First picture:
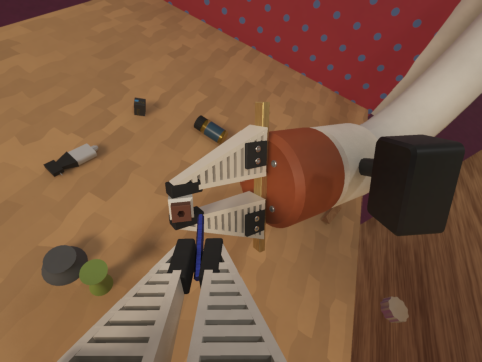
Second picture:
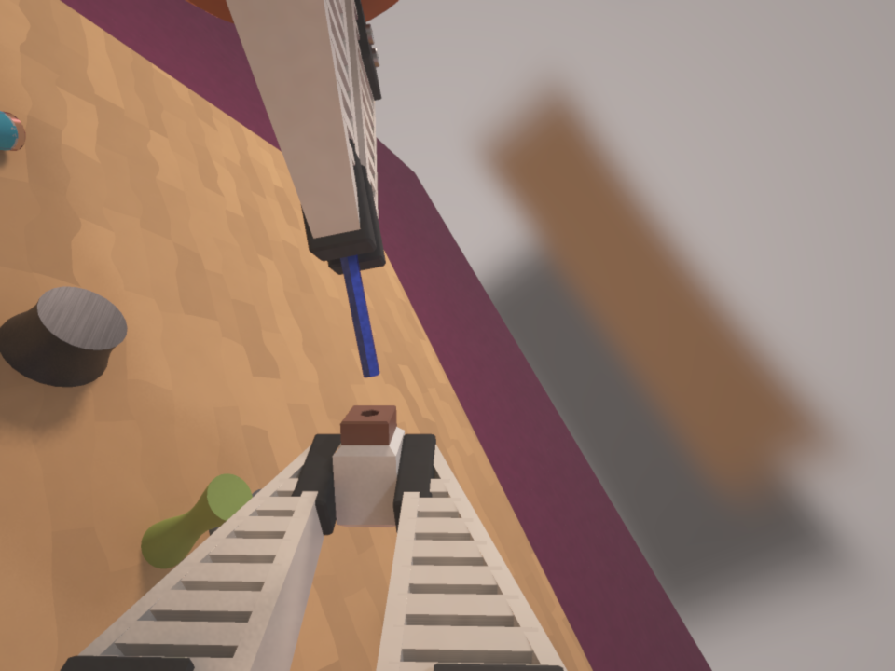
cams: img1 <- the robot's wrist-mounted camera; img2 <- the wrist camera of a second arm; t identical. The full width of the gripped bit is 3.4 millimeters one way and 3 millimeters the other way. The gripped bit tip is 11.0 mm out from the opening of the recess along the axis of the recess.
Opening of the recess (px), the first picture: x=181, y=214
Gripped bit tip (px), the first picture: x=201, y=216
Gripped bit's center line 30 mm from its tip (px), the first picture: x=198, y=261
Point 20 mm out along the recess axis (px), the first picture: x=181, y=233
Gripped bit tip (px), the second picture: x=372, y=376
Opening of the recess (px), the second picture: x=369, y=412
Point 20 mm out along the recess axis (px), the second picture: x=365, y=322
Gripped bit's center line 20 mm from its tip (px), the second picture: x=352, y=273
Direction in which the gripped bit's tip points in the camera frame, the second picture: [0.18, 0.98, 0.05]
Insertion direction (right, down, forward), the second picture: [0.01, 0.99, 0.17]
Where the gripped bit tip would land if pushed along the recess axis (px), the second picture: x=374, y=430
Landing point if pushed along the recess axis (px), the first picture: x=199, y=207

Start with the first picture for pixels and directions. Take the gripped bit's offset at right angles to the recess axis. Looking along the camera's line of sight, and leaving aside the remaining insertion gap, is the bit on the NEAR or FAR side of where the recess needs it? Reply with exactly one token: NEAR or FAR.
NEAR

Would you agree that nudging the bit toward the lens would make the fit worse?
Yes

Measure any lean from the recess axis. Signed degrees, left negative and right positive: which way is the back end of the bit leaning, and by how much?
-7°

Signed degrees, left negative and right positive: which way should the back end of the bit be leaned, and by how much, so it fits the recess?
+7°

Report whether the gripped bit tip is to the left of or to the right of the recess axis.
Right

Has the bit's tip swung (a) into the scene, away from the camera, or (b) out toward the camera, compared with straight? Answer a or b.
b

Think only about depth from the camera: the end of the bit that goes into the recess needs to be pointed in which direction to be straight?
Away from the camera

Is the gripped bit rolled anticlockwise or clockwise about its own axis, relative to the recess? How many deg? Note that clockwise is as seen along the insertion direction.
Can't tell exactly from this view: probably between 6° clockwise and 31° anticlockwise. I'd look again from closer, or from another side.

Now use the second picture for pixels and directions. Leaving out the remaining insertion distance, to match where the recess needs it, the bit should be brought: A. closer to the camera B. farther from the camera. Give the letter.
B

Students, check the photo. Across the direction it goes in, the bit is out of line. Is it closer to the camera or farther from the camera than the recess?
Closer
